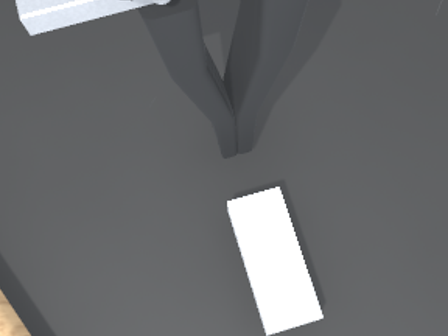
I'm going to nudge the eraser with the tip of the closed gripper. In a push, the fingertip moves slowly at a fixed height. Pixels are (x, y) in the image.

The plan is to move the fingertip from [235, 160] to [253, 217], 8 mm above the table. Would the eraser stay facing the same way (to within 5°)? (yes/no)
yes
